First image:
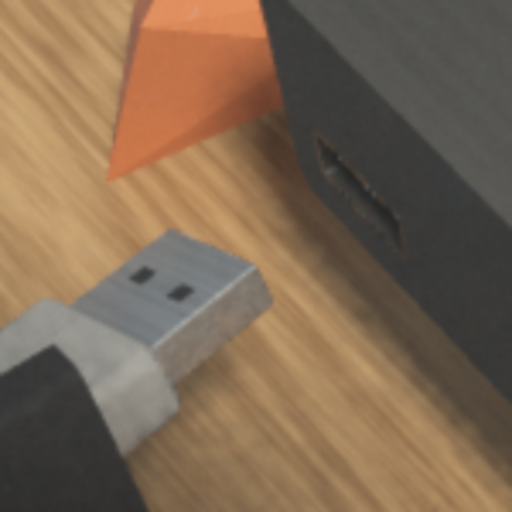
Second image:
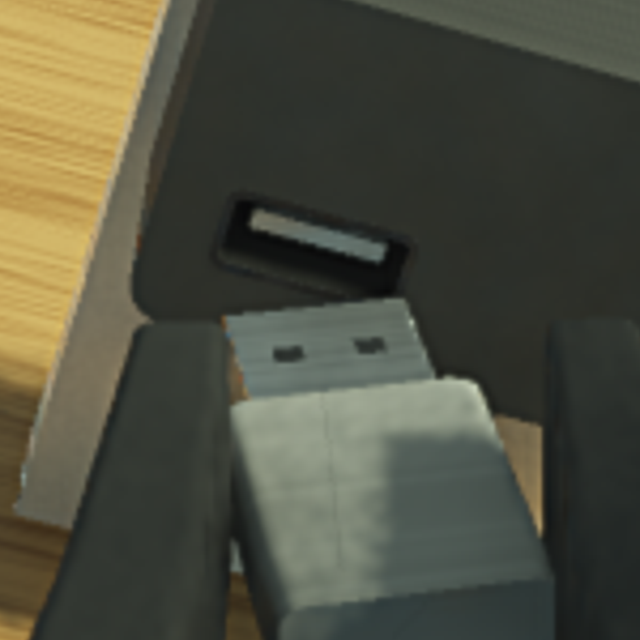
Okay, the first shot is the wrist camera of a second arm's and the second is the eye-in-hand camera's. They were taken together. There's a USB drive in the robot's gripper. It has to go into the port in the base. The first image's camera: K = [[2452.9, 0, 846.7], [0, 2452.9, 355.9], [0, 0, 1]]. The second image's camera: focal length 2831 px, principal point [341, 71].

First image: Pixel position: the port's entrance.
[360, 195]

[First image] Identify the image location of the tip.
[223, 264]

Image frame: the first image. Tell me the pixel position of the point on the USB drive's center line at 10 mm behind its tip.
[132, 336]

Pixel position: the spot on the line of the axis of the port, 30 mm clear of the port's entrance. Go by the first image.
[53, 370]

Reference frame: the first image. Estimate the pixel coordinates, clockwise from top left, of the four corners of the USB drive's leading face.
[170, 225], [257, 263], [276, 304], [190, 265]

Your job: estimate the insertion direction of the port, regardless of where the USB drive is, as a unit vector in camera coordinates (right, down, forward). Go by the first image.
[0.76, -0.51, 0.40]

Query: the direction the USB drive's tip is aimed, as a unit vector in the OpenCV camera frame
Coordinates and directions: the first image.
[0.62, -0.61, 0.50]

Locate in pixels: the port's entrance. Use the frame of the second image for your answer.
[314, 252]

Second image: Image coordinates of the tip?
[314, 334]

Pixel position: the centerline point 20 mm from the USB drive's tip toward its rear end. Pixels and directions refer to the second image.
[373, 507]

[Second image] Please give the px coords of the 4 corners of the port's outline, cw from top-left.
[237, 196], [411, 244], [389, 307], [217, 259]

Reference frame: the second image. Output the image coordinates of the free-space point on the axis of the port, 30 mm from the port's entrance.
[304, 480]

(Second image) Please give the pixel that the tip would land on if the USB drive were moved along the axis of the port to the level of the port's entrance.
[317, 240]

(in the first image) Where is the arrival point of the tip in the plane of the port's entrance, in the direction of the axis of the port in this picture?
[358, 187]

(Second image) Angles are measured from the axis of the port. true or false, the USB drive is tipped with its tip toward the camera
true

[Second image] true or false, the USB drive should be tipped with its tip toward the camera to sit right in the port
false

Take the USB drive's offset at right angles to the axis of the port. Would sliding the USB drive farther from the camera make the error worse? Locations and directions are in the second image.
No

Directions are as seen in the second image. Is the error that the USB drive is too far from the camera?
No

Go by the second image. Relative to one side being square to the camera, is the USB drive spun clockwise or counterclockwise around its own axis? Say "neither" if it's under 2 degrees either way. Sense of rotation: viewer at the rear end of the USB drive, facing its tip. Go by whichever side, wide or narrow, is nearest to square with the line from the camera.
clockwise

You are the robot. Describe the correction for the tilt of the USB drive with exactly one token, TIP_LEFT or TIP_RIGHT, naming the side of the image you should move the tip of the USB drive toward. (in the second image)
TIP_RIGHT

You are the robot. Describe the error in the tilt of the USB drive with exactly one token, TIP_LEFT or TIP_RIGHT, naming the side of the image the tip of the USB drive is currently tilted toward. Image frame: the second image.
TIP_LEFT

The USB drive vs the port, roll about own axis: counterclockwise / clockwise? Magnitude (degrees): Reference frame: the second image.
17.8 degrees counterclockwise
